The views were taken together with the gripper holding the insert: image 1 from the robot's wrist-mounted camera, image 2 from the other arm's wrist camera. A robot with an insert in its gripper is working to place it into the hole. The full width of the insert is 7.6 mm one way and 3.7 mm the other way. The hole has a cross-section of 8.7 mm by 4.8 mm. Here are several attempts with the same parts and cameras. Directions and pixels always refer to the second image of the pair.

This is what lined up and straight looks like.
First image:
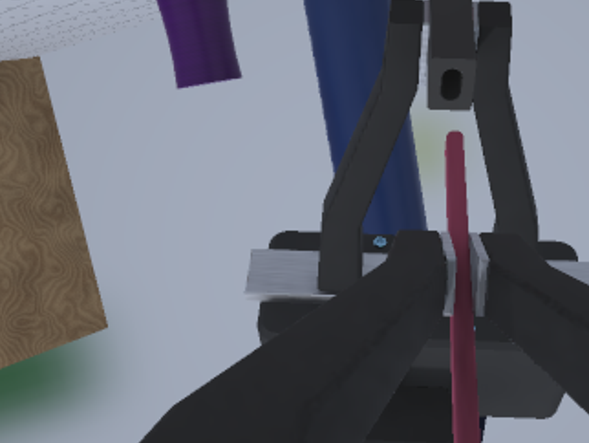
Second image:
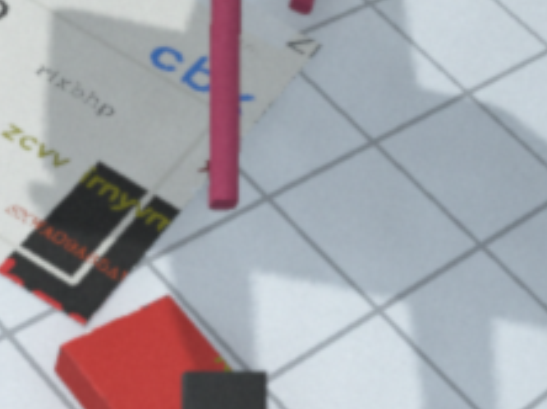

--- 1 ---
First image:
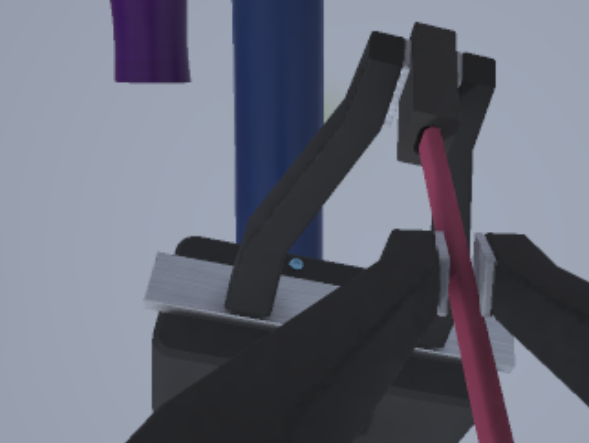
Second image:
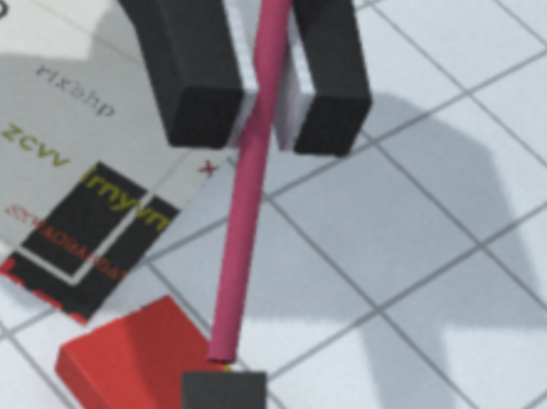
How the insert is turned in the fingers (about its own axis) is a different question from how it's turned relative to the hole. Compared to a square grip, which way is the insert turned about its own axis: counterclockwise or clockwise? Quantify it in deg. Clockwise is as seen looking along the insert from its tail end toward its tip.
Clockwise, 13°

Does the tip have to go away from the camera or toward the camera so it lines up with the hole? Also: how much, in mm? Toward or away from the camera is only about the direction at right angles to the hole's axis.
Toward, 1.5 mm

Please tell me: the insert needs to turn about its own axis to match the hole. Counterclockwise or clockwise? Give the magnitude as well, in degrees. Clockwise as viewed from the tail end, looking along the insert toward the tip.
0°

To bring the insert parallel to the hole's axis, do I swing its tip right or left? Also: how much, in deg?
Right, 8°

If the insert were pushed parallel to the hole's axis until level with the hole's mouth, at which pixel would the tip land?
[221, 373]

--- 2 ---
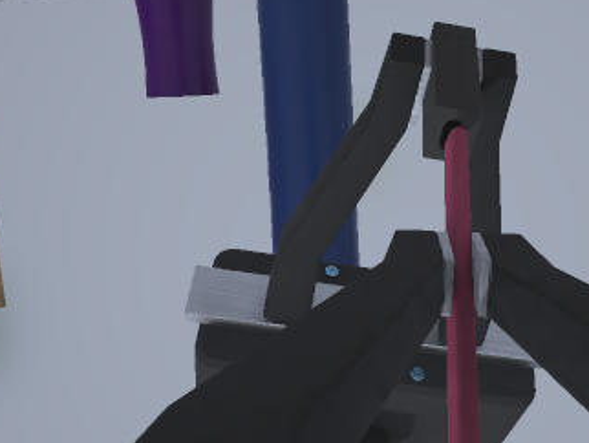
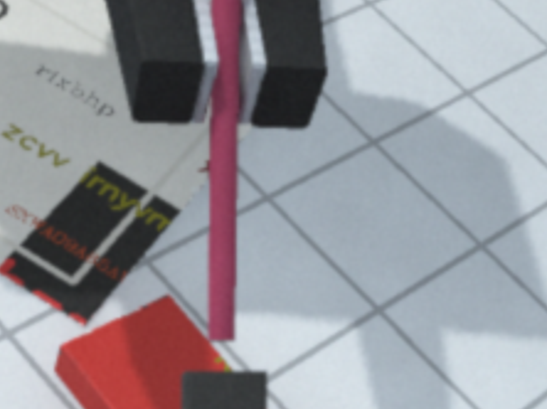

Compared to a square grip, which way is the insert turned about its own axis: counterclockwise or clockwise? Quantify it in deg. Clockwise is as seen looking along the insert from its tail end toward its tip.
Clockwise, 13°

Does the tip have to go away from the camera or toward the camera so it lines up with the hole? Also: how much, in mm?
Toward, 2.4 mm

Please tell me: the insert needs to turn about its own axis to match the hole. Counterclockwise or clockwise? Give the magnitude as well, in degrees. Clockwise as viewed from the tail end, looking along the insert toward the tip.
Counterclockwise, 4°

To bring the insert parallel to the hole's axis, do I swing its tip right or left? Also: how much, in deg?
0°

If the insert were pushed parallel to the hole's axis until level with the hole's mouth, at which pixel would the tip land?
[220, 374]

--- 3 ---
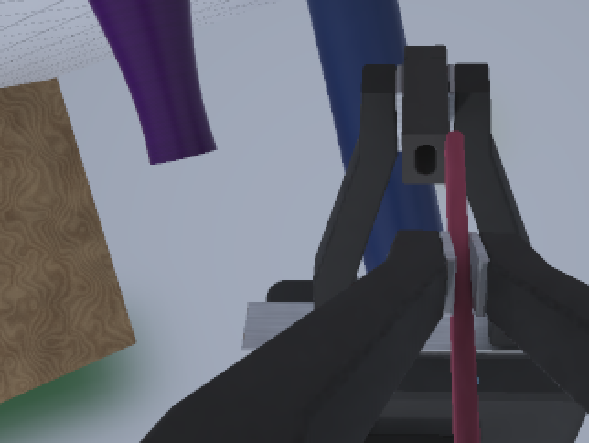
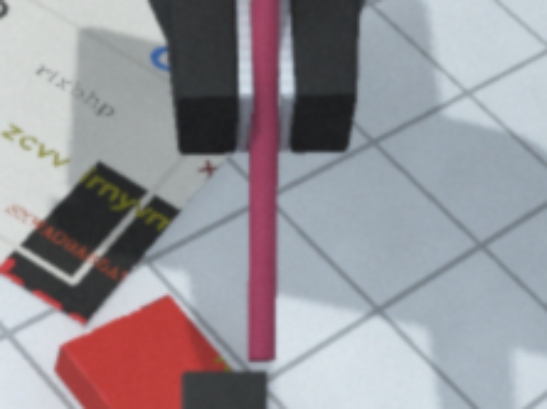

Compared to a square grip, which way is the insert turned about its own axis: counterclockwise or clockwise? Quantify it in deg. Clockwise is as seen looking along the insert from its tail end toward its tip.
0°

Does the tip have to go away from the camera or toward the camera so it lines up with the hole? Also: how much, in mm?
Toward, 6.8 mm

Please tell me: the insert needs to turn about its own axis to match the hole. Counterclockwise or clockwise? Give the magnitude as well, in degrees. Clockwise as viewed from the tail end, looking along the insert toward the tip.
Counterclockwise, 3°

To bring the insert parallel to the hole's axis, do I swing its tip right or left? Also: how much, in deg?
0°

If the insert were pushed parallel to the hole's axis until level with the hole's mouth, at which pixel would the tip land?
[261, 375]

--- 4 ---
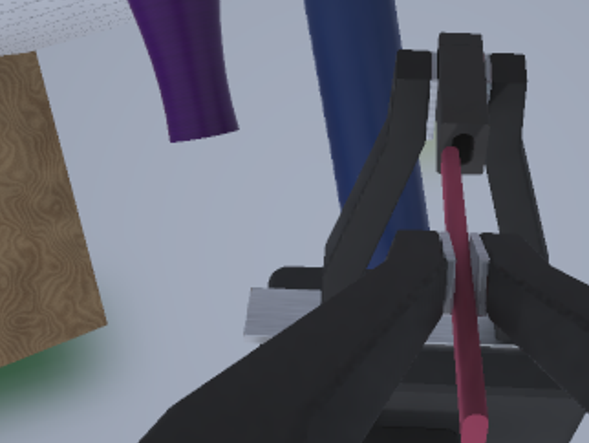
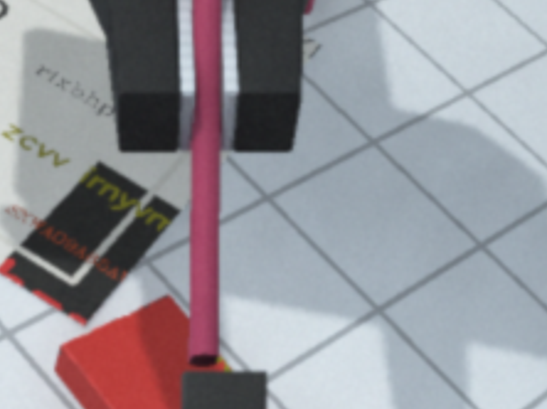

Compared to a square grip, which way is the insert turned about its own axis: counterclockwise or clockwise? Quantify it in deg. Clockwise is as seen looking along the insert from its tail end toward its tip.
0°

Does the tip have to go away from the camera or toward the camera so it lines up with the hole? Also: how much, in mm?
Away, 2.2 mm

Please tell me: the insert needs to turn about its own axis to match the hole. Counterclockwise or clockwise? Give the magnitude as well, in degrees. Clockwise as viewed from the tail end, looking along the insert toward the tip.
0°

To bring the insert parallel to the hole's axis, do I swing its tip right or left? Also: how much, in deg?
0°

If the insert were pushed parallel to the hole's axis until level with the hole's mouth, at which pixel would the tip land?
[203, 372]
